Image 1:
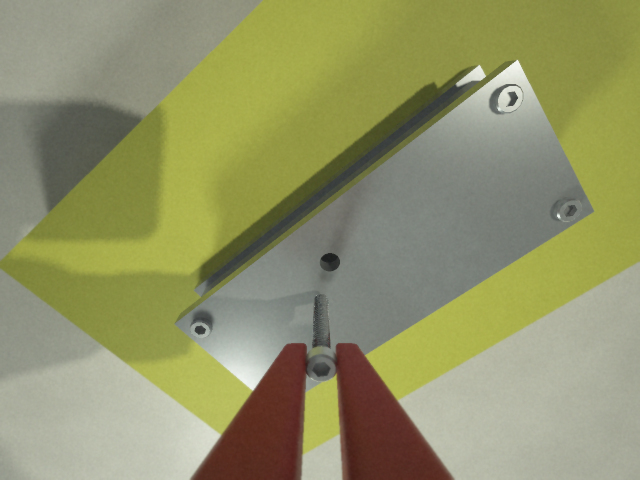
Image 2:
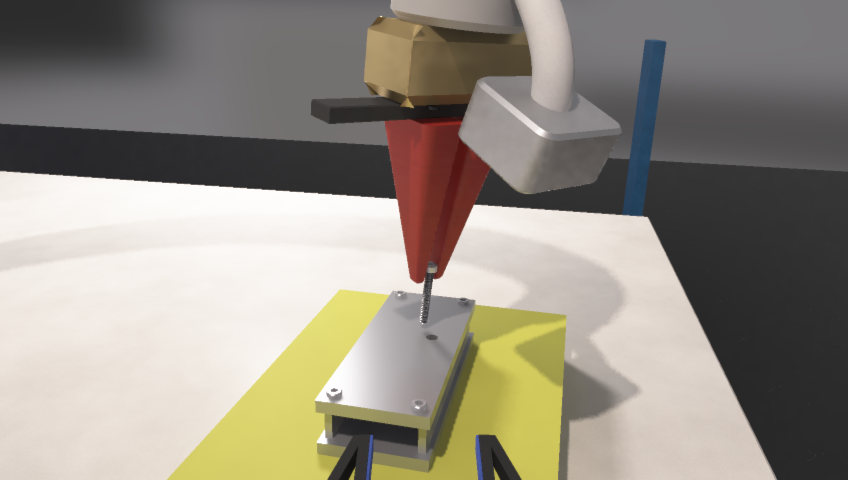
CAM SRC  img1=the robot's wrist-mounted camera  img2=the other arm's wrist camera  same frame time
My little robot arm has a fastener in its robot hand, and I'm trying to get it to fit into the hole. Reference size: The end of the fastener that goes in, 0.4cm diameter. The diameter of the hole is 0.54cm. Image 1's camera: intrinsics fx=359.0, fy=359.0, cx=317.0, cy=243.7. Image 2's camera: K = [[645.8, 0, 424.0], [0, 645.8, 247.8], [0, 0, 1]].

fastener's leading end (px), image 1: (321, 300)
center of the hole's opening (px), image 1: (329, 262)
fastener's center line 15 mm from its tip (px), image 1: (321, 329)
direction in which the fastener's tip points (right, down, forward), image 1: [0.01, -0.29, 0.96]
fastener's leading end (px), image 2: (423, 321)
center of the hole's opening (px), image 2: (432, 337)
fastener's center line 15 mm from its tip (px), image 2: (426, 293)
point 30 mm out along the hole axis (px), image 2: (433, 275)
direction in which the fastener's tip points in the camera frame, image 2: [-0.12, 0.91, 0.40]
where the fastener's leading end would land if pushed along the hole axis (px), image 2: (423, 328)
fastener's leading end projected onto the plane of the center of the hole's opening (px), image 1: (320, 293)
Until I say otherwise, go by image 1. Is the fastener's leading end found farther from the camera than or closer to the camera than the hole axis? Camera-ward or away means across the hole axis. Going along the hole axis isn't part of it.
farther
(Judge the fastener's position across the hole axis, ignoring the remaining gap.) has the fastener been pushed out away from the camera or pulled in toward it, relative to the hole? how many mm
pushed out away from the camera, 9.4 mm
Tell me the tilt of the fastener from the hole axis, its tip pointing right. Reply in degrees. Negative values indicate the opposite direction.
1
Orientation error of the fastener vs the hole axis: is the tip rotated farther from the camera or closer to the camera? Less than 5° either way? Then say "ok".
farther
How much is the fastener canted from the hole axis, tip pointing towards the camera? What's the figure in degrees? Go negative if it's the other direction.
-7
